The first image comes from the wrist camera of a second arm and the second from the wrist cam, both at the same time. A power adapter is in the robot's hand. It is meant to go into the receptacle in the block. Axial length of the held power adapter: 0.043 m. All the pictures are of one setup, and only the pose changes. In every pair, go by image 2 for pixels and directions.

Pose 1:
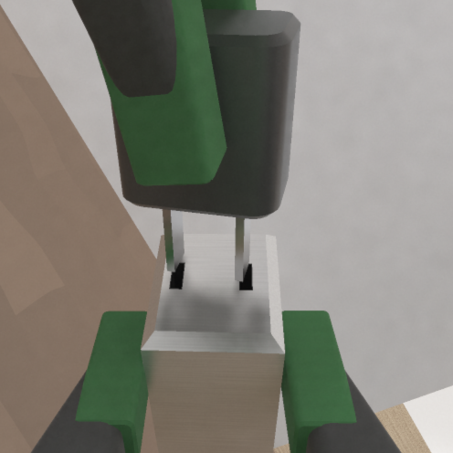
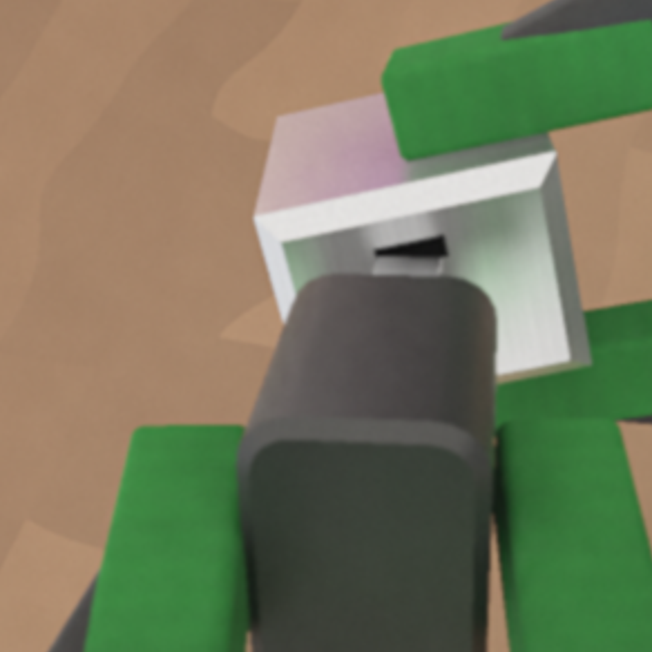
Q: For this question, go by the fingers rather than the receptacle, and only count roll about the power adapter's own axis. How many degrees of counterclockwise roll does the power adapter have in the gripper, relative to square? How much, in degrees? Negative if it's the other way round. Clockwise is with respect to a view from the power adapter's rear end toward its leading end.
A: 0
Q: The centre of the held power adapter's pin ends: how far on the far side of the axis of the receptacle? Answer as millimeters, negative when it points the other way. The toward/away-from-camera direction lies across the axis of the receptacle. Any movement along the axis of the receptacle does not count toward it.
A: 0.8
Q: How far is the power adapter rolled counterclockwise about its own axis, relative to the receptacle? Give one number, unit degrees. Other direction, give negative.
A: -12
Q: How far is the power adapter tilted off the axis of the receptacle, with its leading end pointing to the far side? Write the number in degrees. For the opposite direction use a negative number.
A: -1
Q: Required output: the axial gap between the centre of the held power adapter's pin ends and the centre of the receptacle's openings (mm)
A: 0.6 mm

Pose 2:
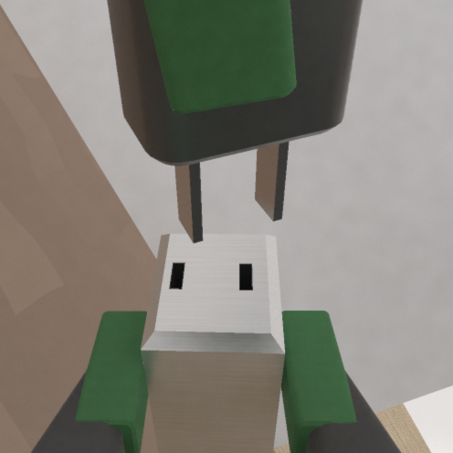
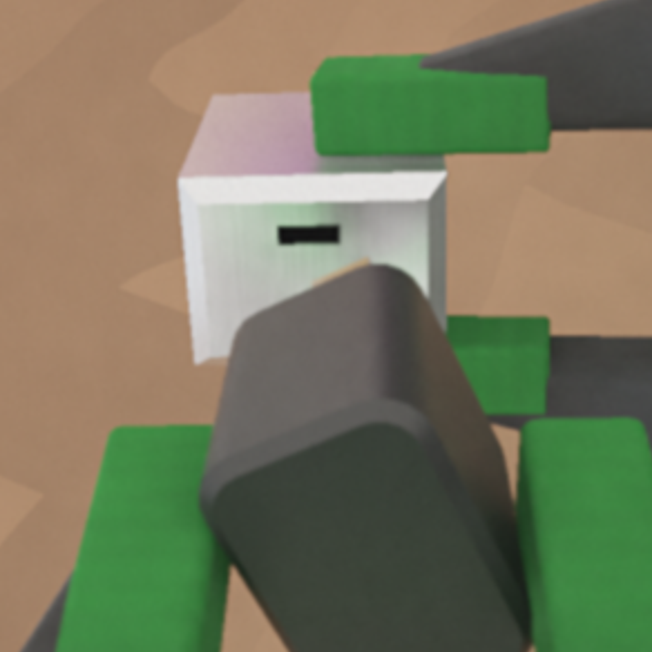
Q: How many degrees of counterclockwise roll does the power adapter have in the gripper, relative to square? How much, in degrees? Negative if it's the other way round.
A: 25
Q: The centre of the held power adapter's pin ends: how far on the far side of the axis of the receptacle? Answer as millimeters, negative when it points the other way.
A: -4.0
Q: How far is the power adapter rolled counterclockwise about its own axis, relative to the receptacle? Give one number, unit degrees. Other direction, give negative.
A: 25
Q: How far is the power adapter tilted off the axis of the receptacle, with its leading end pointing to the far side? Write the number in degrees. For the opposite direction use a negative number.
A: 0
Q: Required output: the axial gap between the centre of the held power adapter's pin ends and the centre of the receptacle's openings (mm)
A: 18.1 mm

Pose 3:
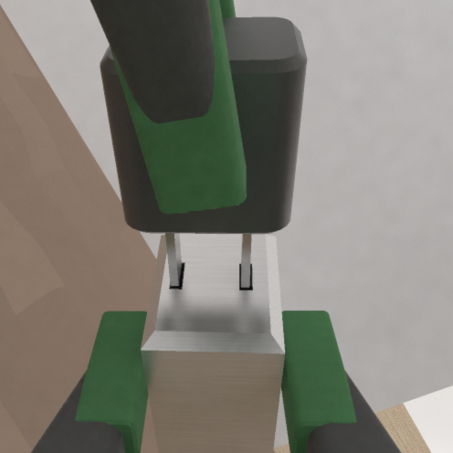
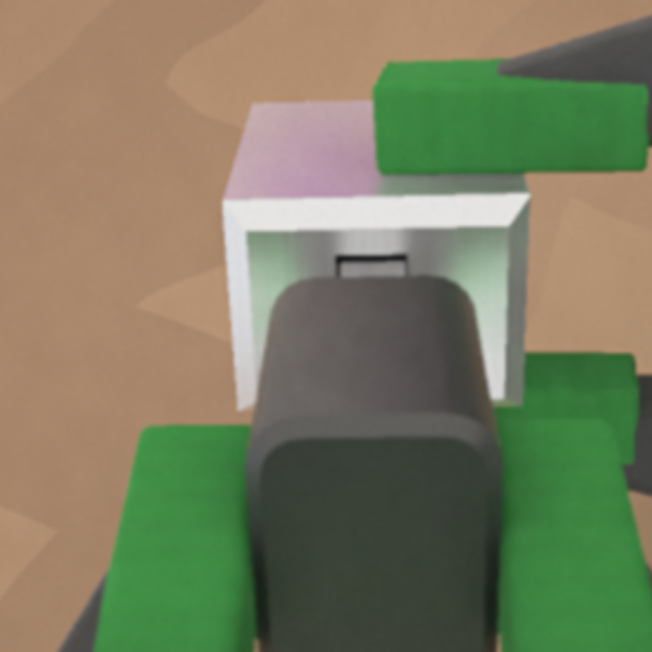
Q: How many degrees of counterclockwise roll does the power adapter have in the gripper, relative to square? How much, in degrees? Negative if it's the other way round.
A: 0
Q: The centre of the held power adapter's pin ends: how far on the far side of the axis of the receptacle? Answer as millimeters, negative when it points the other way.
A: 0.2
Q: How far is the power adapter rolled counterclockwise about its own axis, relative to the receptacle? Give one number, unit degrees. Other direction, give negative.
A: 0
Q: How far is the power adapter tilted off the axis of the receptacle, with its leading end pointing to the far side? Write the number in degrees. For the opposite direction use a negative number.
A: 0
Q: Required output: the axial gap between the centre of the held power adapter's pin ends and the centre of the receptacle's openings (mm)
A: 0.1 mm

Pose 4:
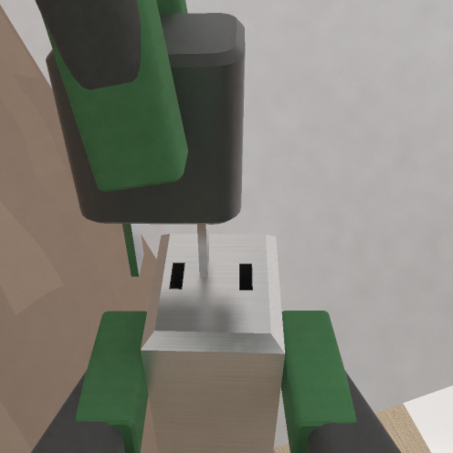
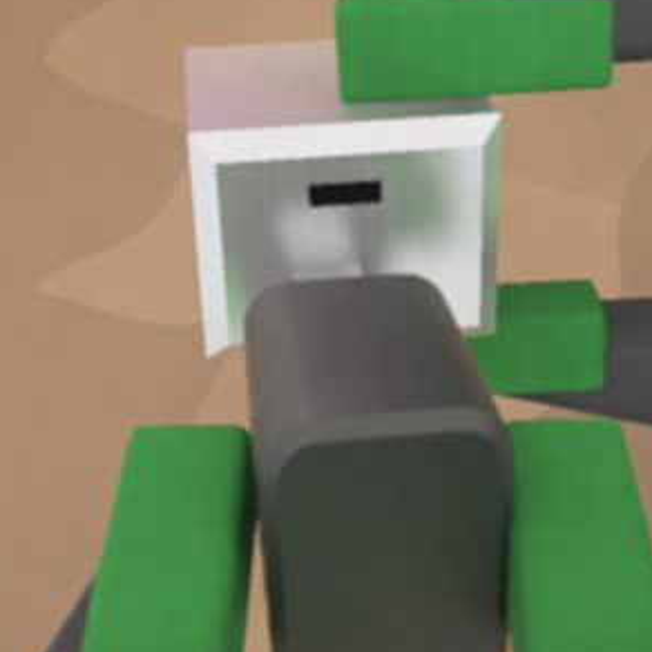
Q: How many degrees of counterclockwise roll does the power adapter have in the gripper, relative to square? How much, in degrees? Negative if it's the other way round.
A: 0
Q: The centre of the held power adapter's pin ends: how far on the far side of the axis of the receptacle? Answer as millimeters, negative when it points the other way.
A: 7.1
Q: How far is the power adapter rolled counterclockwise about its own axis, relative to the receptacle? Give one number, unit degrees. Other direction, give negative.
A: 0
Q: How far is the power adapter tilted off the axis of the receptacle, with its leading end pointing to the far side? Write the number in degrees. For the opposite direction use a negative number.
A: 0
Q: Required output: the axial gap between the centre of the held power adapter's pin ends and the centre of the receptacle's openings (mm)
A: 0.1 mm

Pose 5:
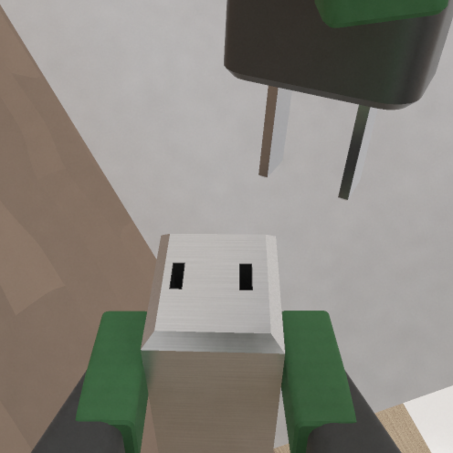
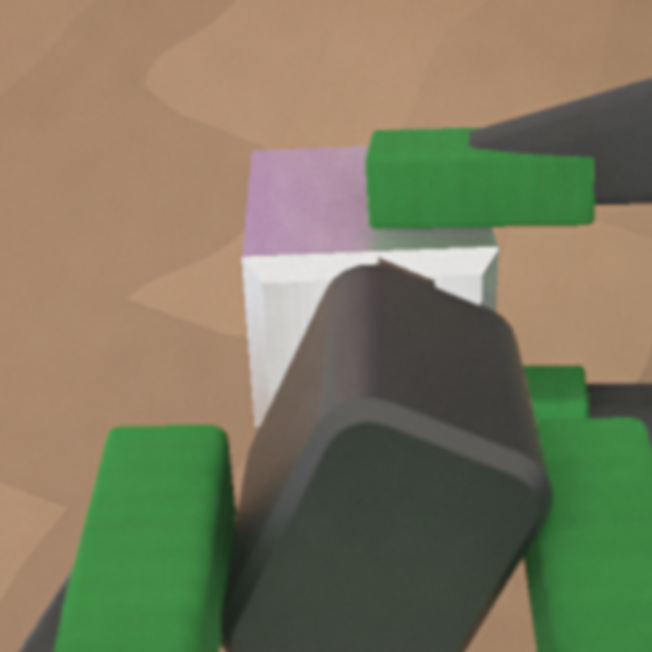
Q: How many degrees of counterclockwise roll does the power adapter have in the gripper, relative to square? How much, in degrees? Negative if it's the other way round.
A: -25
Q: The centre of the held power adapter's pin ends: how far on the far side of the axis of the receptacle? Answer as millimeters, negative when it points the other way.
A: -15.4
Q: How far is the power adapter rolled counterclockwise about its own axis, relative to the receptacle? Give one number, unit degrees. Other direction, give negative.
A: -25
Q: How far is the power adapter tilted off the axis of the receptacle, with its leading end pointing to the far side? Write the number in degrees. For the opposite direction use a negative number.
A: 3
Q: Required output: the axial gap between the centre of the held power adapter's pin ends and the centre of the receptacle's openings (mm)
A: 21.0 mm

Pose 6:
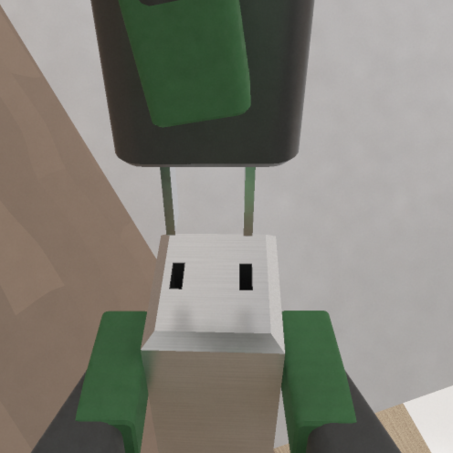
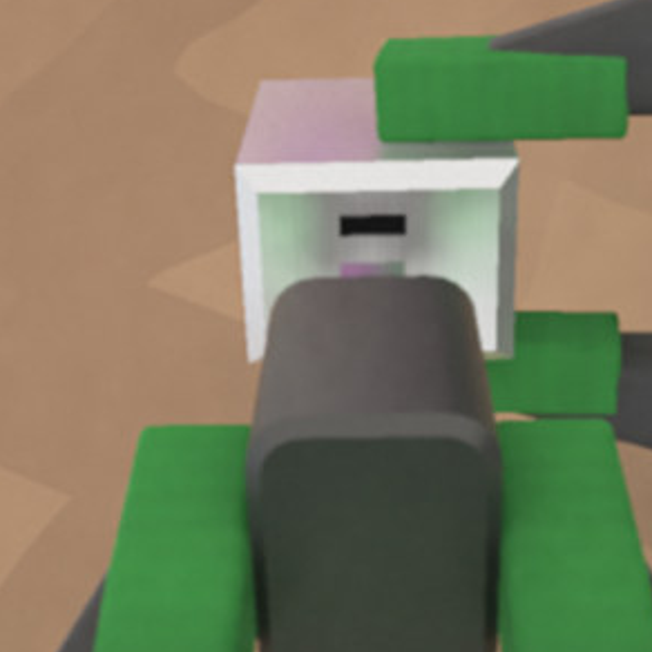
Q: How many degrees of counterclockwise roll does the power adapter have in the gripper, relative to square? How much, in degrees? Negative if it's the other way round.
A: 0
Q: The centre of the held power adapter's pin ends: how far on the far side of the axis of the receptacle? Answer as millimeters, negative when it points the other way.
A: 0.0
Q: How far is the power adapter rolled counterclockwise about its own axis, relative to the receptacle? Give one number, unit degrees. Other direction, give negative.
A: 0
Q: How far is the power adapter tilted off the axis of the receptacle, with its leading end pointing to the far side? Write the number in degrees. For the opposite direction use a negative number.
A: 0
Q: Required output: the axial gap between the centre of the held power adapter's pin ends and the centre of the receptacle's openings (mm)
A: 11.8 mm
